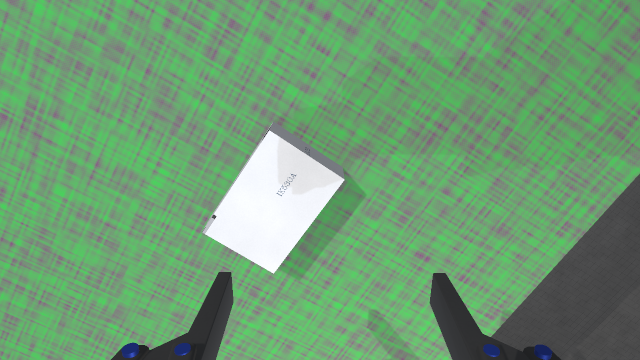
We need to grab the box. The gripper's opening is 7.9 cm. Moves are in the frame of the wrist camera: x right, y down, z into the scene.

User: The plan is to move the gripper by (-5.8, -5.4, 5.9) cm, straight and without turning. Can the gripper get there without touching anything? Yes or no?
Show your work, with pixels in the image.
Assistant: Path of the gripper's tip: (332, 288) to (220, 160)
Height above the table: 10.4 cm to 3.0 cm
Nothing is in the way.
Answer: Yes

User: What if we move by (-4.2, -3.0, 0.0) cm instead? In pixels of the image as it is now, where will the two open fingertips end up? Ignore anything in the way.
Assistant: (127, 211) and (326, 212)

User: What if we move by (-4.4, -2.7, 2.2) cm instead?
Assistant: (144, 214) and (319, 215)
